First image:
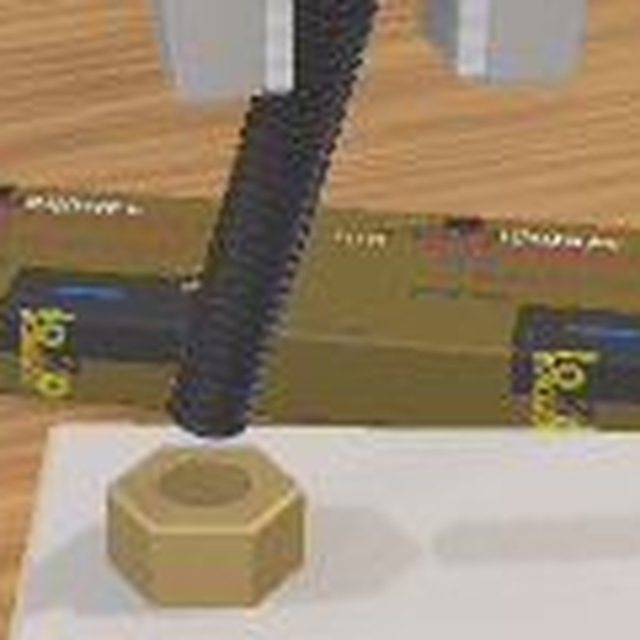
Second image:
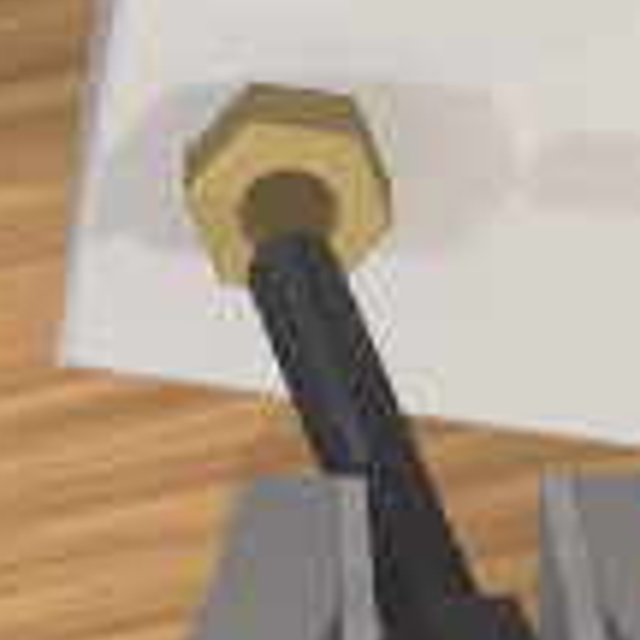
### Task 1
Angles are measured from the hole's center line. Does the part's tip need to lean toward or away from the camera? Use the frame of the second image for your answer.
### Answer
It needs to lean away from the camera.
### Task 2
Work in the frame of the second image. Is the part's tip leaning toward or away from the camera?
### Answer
It's leaning toward the camera.
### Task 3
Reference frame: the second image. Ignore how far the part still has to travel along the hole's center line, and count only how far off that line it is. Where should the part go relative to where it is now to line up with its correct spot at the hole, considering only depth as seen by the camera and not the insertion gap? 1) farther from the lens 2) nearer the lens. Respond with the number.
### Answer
2
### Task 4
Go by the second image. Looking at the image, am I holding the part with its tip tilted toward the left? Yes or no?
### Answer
Yes
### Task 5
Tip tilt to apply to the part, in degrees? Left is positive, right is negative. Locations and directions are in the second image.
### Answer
-13°
